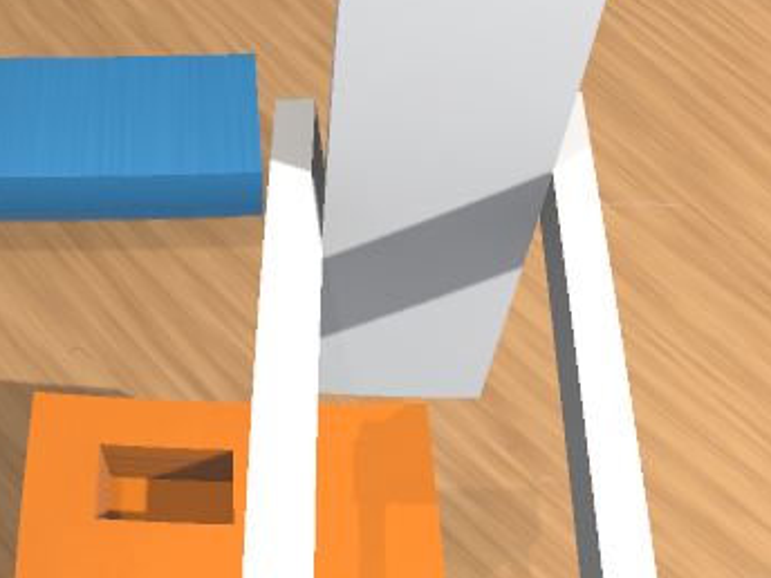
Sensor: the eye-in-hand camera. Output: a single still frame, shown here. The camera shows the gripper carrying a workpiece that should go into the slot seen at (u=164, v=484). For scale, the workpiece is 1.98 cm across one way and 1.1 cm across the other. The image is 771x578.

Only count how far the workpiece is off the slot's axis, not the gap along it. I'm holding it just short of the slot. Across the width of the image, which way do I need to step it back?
To the left.
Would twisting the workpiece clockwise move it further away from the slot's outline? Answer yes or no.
Yes
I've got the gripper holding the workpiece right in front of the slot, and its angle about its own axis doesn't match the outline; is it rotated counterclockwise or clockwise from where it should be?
It's rotated 3.4° clockwise from where it should be.
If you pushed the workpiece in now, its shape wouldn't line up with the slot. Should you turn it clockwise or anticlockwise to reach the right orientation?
Turn it anticlockwise.
